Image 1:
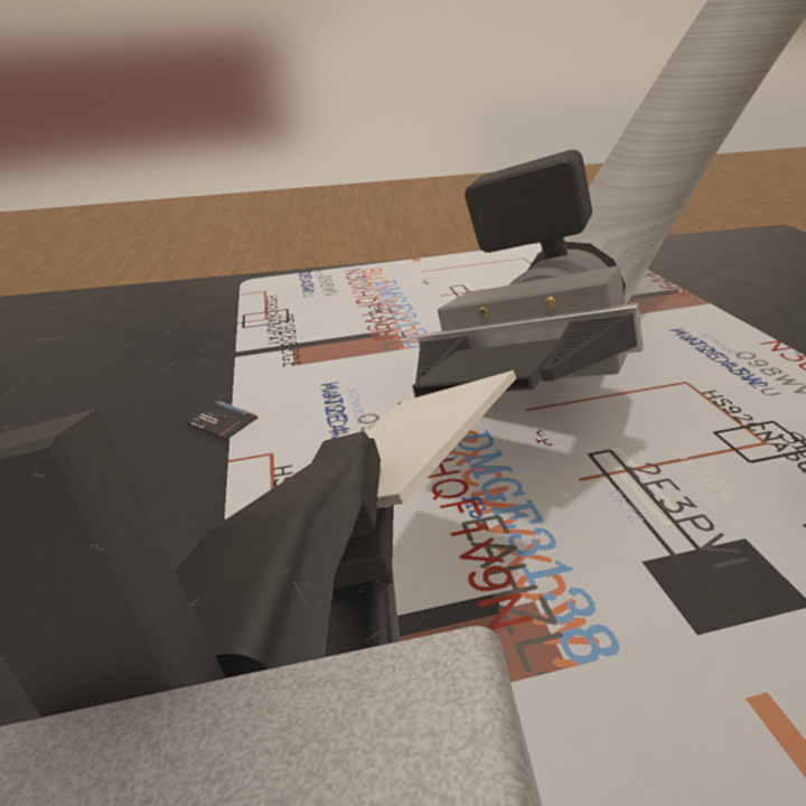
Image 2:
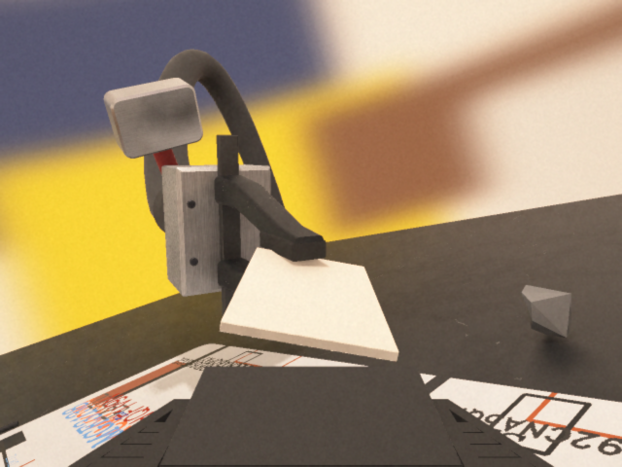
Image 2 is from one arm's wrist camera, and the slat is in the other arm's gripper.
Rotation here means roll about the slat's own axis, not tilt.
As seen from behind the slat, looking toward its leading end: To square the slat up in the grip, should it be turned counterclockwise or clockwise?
Clockwise
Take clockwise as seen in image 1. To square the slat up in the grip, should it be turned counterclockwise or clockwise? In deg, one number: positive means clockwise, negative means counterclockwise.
10.5
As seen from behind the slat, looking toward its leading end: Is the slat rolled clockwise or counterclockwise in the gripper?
Counterclockwise
